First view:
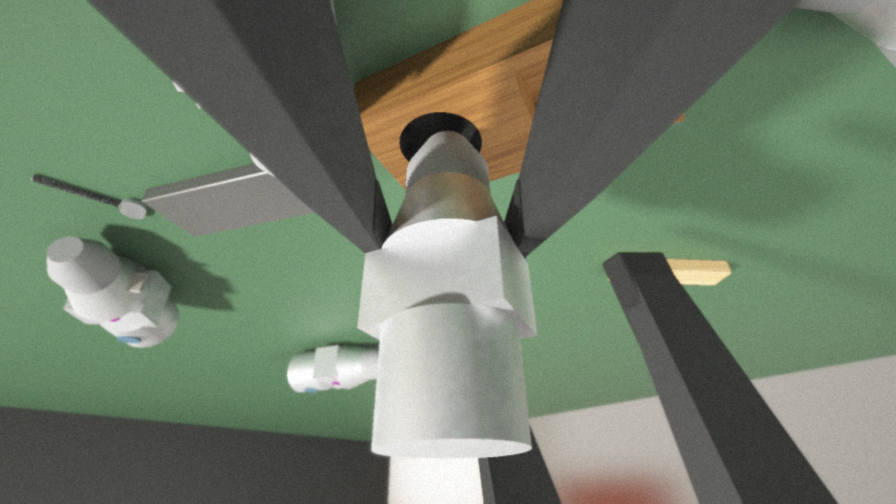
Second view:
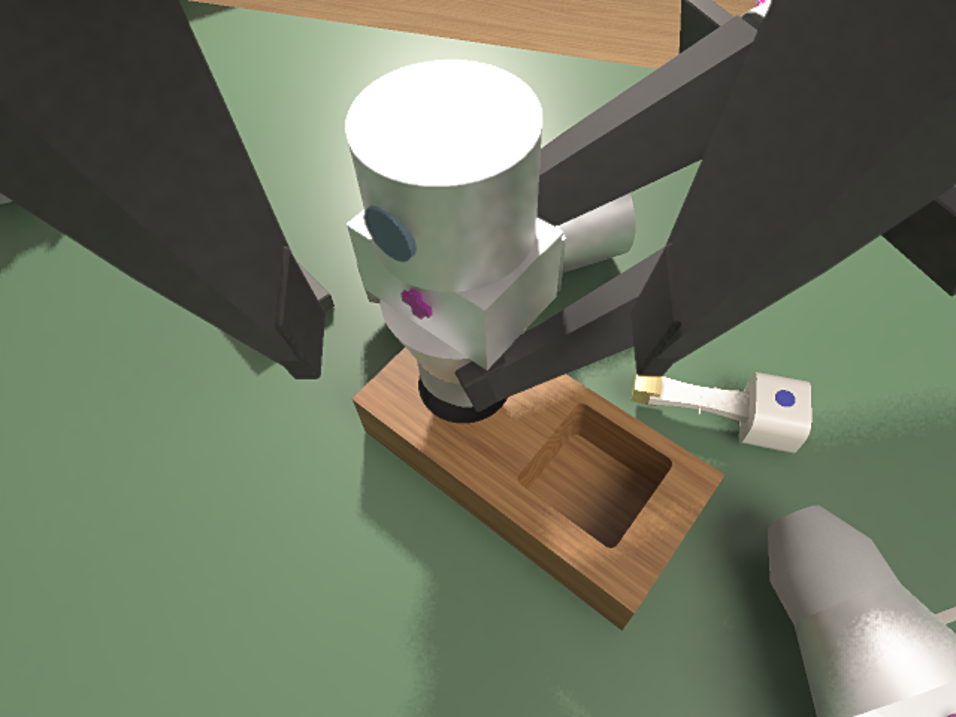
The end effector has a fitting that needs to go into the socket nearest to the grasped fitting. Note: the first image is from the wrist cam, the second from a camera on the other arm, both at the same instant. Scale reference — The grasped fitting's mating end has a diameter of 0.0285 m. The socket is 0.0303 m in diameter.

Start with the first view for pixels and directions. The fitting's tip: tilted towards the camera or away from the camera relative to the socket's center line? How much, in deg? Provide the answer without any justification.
Away, 0.5°

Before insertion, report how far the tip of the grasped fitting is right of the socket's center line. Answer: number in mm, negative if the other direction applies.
2

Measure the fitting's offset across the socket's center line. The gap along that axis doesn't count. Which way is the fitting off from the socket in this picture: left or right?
right
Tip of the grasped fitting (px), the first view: [447, 147]
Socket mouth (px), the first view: [440, 144]
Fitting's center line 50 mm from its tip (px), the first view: [449, 267]
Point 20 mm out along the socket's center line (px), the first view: [440, 187]
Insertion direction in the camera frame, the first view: [-0.01, -0.86, 0.52]
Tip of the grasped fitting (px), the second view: [467, 385]
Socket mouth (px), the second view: [464, 381]
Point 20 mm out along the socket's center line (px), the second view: [461, 347]
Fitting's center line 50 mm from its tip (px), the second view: [458, 285]
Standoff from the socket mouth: 1 mm
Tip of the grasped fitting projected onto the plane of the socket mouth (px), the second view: [467, 387]
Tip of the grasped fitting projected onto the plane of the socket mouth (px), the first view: [447, 145]
